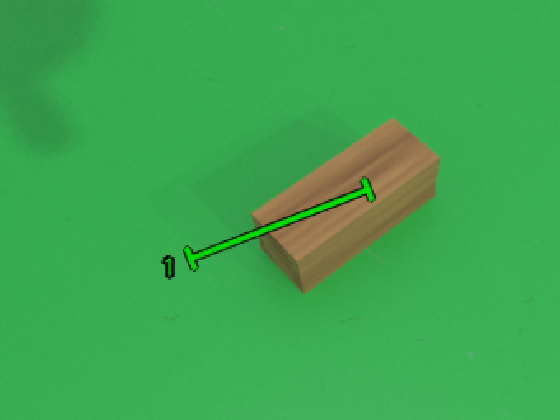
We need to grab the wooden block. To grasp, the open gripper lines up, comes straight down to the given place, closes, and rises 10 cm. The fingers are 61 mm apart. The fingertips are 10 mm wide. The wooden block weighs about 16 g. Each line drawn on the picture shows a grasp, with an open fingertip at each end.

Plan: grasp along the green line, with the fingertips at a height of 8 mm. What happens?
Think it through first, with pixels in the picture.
Open fingertips: (190, 258) and (367, 189)
Way in: a finger hits the wooden block at (364, 154).
Answer: A finger hits the wooden block on the way in.
